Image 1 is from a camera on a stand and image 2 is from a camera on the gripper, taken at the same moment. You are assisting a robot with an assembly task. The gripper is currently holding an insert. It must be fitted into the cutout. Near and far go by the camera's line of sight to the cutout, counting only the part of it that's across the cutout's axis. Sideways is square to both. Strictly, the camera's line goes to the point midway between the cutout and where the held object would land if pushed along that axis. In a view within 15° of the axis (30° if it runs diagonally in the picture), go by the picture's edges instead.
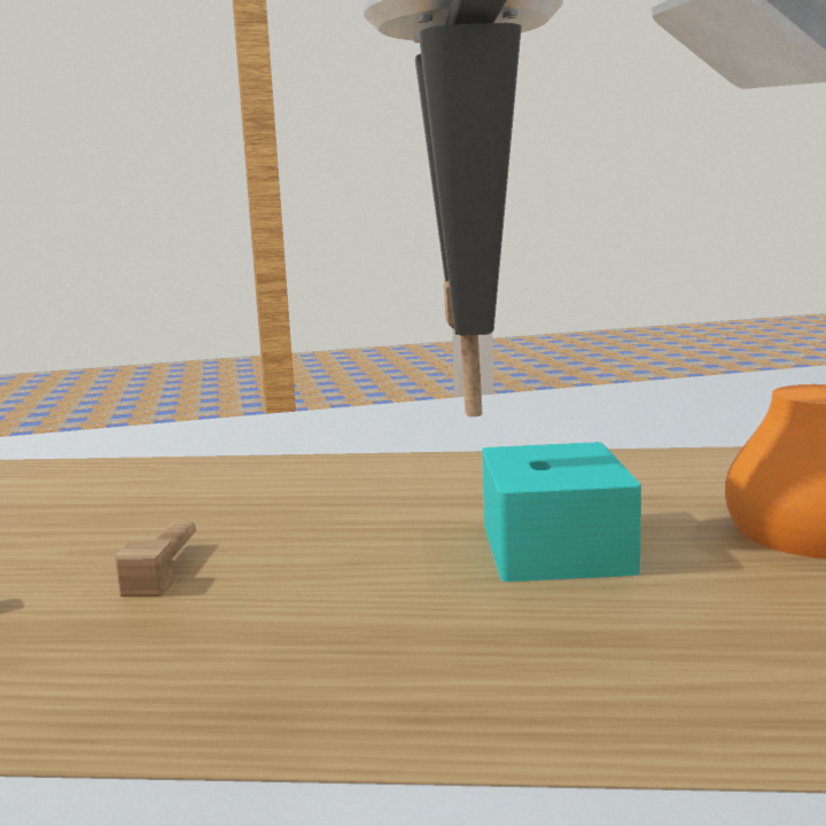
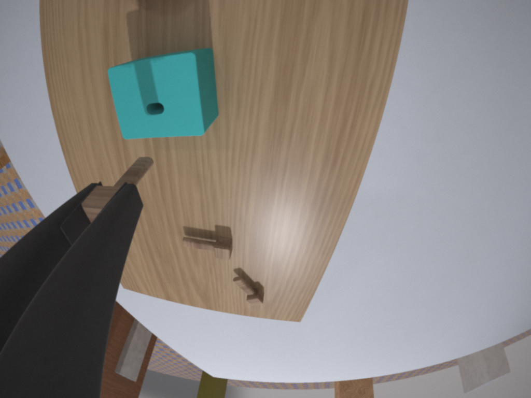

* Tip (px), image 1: x=473, y=413
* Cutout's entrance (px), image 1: x=540, y=465
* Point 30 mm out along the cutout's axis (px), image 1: x=539, y=383
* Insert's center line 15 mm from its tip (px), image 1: x=471, y=372
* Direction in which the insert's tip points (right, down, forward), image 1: [0.07, 0.97, 0.22]
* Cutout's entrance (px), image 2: x=155, y=108
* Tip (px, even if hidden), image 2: x=145, y=161
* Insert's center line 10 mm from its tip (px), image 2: x=137, y=171
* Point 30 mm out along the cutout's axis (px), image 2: x=126, y=129
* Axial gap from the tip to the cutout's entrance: 20.0 mm
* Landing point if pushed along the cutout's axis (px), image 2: x=161, y=145
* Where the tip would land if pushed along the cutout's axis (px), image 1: x=475, y=468
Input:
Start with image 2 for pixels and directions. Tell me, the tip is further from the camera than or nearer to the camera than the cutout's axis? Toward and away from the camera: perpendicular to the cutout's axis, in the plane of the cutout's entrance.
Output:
Further
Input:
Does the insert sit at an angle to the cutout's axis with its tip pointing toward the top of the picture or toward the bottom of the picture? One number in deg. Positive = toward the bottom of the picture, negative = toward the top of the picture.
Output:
-1
